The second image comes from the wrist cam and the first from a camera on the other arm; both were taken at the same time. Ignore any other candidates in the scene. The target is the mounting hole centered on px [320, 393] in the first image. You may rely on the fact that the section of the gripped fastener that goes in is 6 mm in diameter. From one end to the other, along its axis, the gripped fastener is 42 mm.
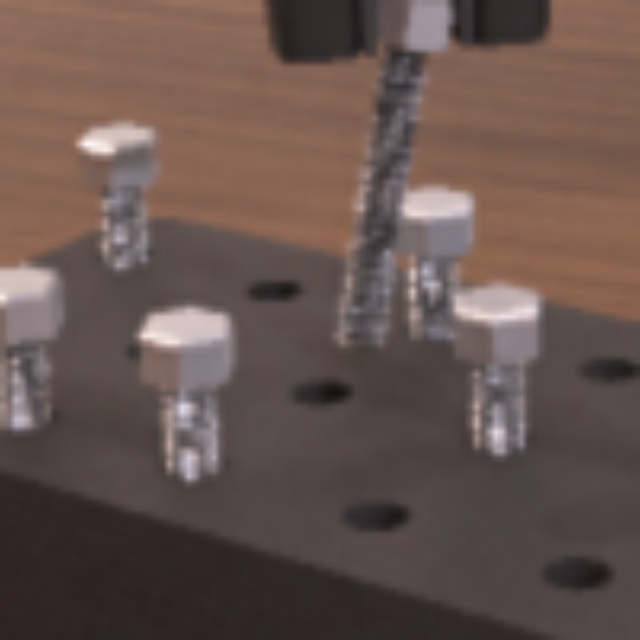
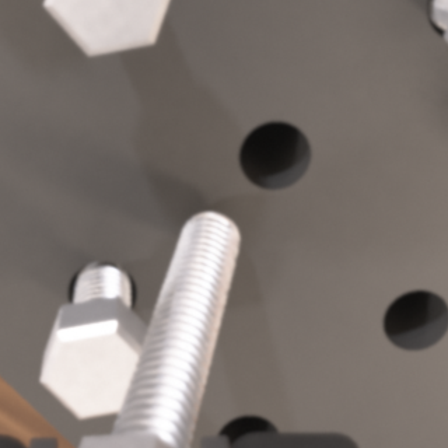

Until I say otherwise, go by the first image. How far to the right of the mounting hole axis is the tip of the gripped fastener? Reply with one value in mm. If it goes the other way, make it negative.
5

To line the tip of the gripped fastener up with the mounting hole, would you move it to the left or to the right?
Left

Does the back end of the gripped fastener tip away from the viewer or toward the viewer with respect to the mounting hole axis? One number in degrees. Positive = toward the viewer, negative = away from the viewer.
-9

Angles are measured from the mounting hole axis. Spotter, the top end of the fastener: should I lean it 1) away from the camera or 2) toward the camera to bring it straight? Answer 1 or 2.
2

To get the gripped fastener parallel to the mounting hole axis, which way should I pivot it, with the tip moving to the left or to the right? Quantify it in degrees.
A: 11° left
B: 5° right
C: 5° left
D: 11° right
D

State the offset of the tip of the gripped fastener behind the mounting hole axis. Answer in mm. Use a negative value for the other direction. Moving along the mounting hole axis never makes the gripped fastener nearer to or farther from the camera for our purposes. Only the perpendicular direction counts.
9

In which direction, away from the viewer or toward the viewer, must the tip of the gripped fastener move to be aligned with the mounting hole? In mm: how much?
Toward, 9 mm
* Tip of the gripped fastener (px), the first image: (359, 342)
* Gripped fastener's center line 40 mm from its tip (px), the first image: (411, 13)
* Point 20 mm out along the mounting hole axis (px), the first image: (314, 232)
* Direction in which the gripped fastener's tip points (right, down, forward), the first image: [-0.15, 0.97, 0.16]
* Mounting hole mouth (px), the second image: (275, 155)
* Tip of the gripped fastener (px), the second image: (211, 236)
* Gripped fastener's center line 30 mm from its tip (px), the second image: (154, 427)
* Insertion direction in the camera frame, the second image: [-0.02, -0.33, 0.94]
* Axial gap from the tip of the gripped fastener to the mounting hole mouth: 3 mm
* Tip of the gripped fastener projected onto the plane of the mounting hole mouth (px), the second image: (209, 226)
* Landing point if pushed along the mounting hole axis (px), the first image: (359, 362)
